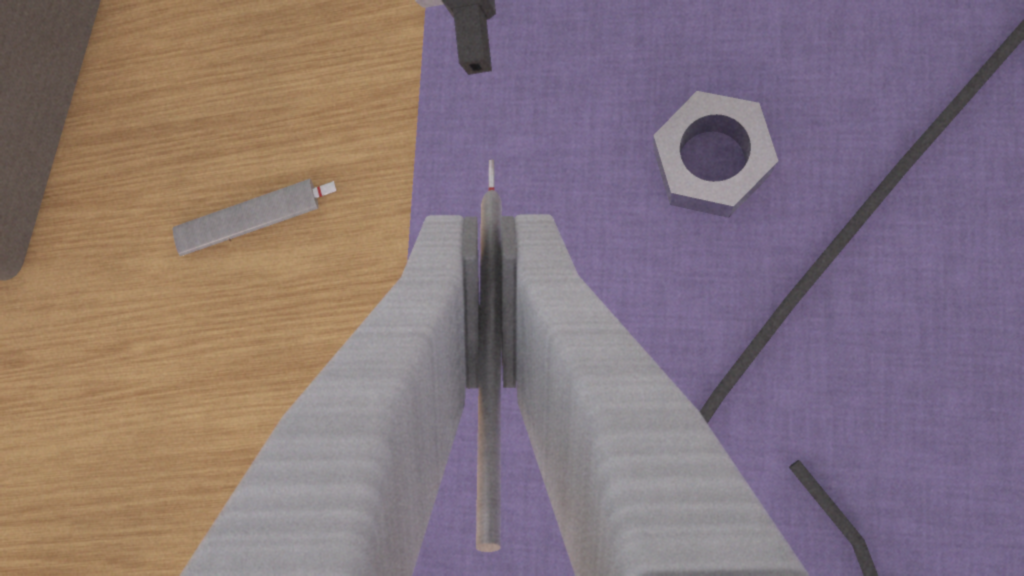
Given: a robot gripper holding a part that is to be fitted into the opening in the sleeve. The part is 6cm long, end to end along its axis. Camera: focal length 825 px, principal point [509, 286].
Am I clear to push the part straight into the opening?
No. Swing the part's tail end 6° to the right and 21° away from the viewer, pivoting on its tip. Roll it 14° anticlockwise, as seen from its tail end. Move the part 0.9 mm to the left and 1.8 mm toward the viewer. Then slide it straight in.
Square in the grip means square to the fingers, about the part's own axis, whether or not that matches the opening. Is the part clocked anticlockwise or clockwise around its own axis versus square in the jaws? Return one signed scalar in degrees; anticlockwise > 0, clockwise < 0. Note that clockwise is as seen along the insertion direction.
-1
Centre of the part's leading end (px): [491, 165]
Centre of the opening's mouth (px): [475, 67]
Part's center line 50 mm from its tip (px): [489, 470]
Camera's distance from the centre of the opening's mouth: 14.0 cm
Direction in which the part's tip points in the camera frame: [0.00, -0.92, 0.40]
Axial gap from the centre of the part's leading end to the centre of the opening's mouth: 16.0 mm
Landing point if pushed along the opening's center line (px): [481, 70]
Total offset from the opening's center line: 2.0 mm
